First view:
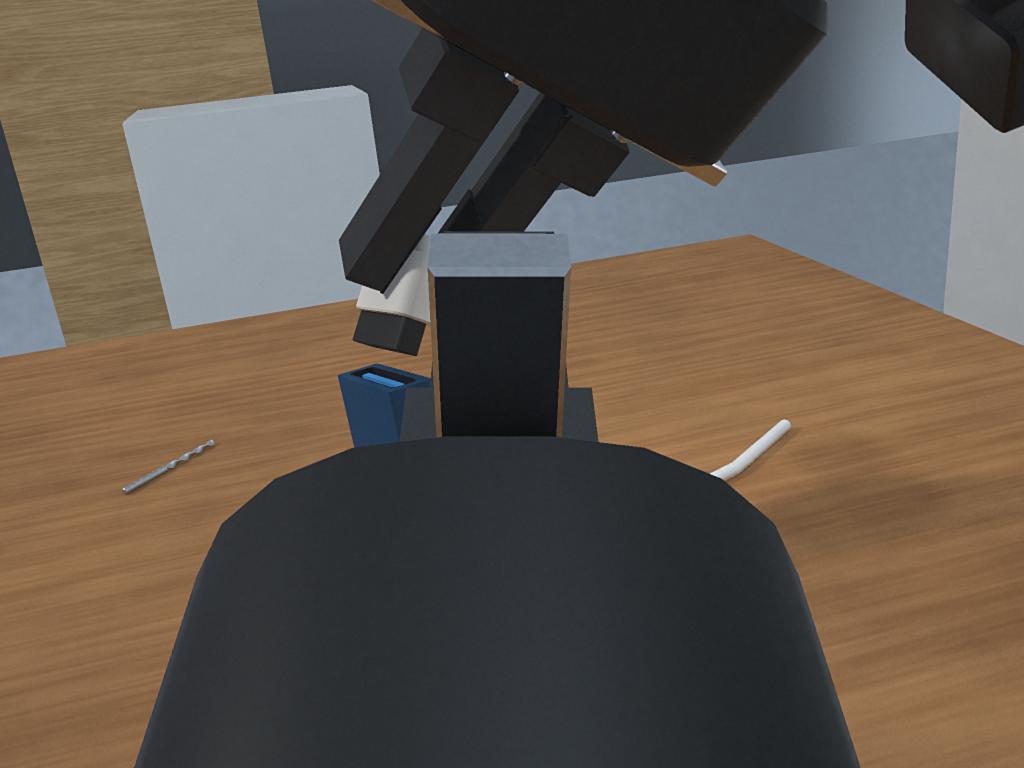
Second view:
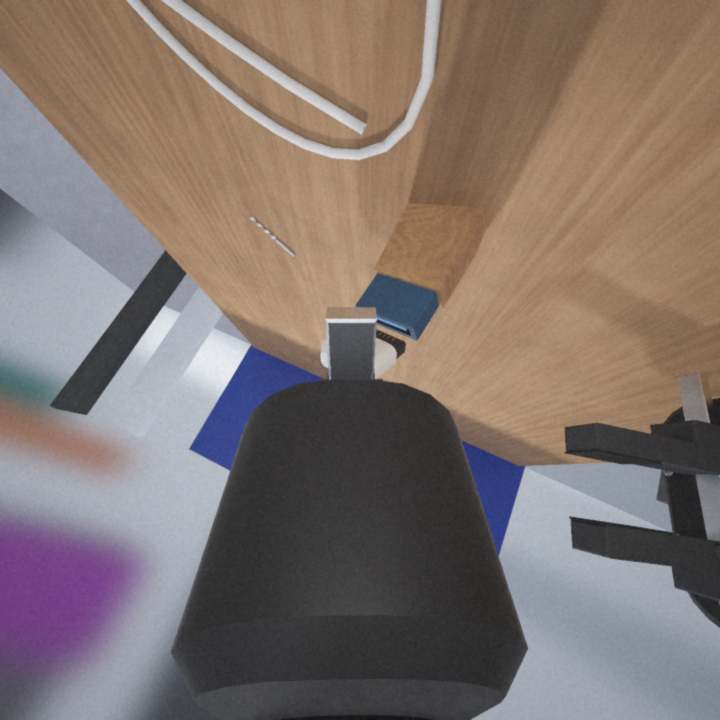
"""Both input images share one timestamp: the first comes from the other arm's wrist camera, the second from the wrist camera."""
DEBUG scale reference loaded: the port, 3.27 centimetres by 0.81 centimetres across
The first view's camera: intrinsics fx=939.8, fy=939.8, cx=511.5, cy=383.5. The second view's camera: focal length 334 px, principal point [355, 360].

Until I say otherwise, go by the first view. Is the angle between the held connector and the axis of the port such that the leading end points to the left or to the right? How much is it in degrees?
28.5 degrees left
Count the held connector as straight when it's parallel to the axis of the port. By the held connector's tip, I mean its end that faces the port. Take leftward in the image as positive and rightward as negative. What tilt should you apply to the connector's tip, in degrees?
-28.5°
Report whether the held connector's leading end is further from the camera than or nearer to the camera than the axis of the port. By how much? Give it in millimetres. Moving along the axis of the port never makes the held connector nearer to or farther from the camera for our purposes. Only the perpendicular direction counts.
2.1 mm nearer
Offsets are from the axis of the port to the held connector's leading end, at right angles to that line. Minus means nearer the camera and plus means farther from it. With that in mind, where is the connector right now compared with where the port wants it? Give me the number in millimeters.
-2.1 mm
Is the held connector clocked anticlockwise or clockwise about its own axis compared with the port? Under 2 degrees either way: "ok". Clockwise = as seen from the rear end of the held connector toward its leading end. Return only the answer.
ok
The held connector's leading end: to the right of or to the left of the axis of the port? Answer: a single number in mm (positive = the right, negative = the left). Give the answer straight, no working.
2.1
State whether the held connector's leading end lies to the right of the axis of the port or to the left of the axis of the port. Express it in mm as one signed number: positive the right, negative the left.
2.1
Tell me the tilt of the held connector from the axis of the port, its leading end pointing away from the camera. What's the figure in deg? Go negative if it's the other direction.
-13.9
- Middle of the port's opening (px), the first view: [382, 376]
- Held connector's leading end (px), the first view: [383, 348]
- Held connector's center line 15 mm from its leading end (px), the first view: [397, 300]
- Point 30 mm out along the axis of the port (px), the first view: [361, 280]
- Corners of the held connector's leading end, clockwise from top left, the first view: [350, 340], [395, 349], [418, 357], [372, 347]
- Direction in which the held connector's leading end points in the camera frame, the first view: [-0.28, 0.96, -0.04]
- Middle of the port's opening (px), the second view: [385, 322]
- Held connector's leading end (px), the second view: [380, 336]
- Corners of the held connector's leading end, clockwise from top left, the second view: [357, 320], [406, 341], [404, 353], [357, 332]
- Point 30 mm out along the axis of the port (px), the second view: [356, 367]
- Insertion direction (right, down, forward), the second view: [0.54, -0.82, 0.21]
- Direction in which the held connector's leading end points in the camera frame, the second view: [0.64, -0.47, 0.61]
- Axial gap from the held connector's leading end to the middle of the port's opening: 9.0 mm
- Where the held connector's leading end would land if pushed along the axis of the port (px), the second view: [389, 323]
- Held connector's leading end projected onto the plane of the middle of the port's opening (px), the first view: [389, 376]
